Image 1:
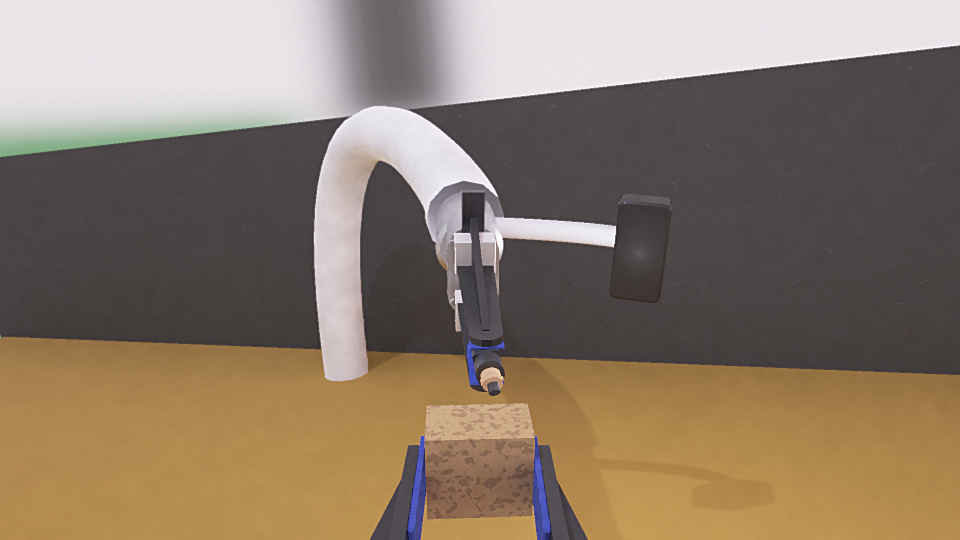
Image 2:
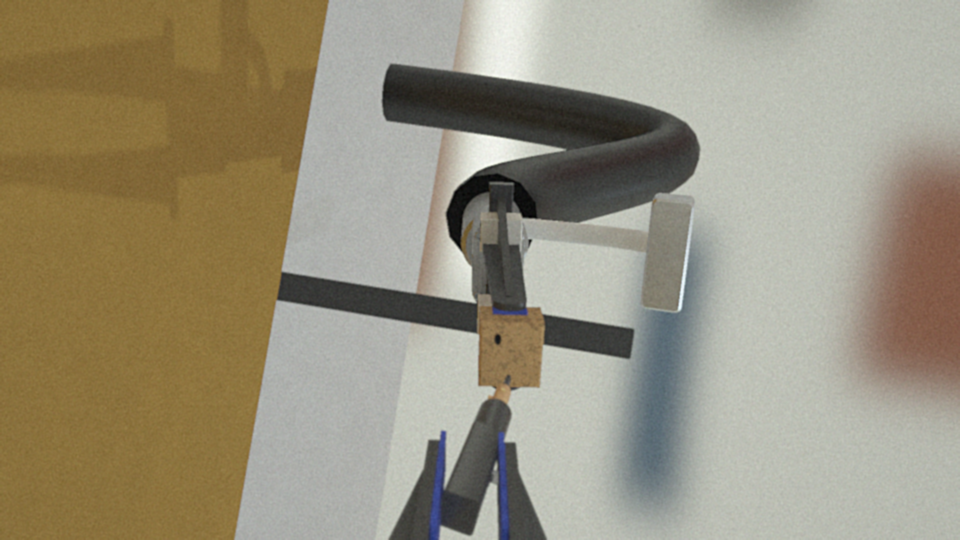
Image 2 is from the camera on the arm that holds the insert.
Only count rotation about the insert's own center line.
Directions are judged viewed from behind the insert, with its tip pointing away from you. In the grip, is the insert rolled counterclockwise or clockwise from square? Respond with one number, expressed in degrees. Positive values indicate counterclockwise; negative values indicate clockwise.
-11

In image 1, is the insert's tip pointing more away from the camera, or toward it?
Toward

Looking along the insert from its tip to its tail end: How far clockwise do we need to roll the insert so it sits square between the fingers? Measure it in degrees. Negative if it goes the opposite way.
+11

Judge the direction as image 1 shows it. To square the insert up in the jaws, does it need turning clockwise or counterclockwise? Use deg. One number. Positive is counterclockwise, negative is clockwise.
-11

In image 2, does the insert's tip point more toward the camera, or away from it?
Away
